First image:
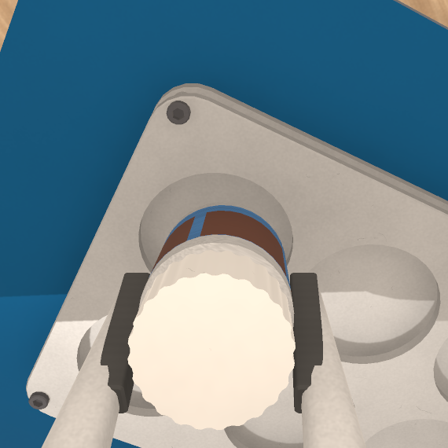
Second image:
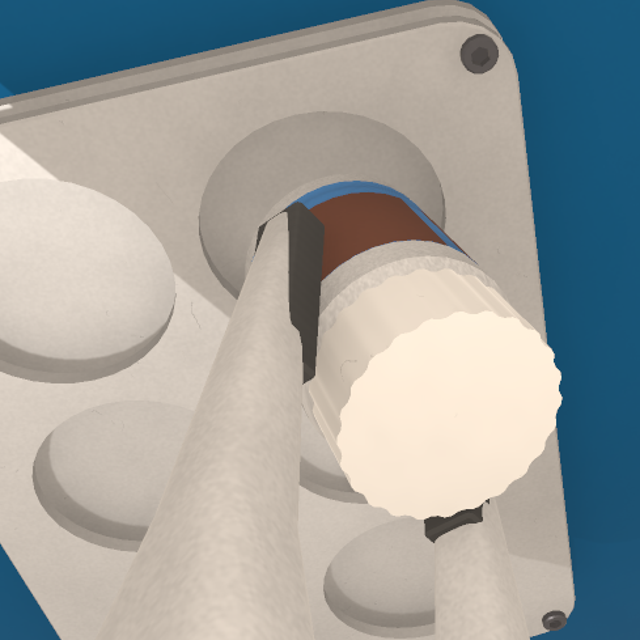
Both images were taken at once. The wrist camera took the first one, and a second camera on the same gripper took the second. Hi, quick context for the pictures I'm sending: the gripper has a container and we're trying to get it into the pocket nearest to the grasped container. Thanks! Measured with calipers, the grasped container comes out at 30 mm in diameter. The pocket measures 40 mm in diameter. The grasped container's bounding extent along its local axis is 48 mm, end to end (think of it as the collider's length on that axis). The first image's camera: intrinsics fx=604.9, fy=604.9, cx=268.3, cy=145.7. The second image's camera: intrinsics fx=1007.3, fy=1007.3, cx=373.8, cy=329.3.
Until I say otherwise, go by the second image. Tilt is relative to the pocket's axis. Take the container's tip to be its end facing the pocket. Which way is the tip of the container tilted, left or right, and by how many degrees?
Left, 13 degrees

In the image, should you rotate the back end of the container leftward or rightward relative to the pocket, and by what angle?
Leftward, 13°

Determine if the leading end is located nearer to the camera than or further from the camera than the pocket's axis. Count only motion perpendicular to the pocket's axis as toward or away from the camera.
Further

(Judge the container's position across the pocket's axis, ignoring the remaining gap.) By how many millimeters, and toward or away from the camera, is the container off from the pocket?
2.3 mm away from the camera.

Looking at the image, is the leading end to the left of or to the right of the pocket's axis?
Right

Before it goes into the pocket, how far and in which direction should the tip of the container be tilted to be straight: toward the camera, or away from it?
7° toward the camera
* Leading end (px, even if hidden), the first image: (224, 258)
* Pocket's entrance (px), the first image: (216, 242)
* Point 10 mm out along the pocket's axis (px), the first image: (213, 264)
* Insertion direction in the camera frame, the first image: [-0.01, -0.39, 0.92]
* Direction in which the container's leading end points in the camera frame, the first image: [-0.03, -0.15, 0.99]
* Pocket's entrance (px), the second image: (323, 226)
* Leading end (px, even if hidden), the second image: (336, 261)
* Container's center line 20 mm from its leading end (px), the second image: (376, 316)
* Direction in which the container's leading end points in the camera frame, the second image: [-0.32, -0.45, 0.84]
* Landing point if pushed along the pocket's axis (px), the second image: (332, 237)
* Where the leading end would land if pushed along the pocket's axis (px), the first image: (225, 243)
